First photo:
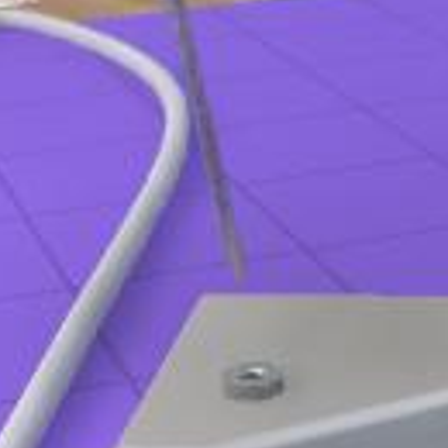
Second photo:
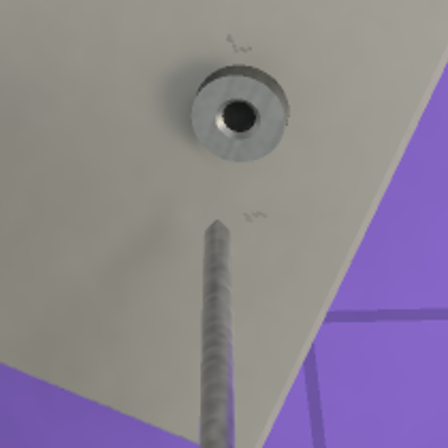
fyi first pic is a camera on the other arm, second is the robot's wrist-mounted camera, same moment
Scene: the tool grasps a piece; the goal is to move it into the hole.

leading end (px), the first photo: (240, 282)
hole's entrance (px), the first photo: (251, 373)
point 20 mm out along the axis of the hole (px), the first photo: (241, 216)
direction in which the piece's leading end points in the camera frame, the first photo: [0.17, 0.85, 0.50]
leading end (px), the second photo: (217, 221)
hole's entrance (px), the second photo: (238, 119)
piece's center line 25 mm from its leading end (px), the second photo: (217, 382)
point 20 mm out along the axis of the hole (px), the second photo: (194, 241)
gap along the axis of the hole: 11 mm
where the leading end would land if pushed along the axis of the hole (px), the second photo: (238, 158)
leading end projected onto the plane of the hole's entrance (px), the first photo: (246, 363)
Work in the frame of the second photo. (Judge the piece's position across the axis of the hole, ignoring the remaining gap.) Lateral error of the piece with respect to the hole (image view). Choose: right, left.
Right
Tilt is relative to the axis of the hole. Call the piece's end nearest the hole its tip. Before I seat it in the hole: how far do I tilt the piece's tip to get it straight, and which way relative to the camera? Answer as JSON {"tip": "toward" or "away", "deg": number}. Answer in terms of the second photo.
{"tip": "toward", "deg": 8.2}
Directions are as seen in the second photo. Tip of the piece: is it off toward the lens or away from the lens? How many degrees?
Away from the lens, 8.2°
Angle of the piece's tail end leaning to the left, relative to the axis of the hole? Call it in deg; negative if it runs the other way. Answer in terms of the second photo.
-6.9
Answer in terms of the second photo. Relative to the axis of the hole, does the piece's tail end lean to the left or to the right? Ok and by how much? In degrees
right, 6.9 degrees
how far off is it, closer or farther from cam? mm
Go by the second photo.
farther, 3 mm
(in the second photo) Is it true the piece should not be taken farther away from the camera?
Yes
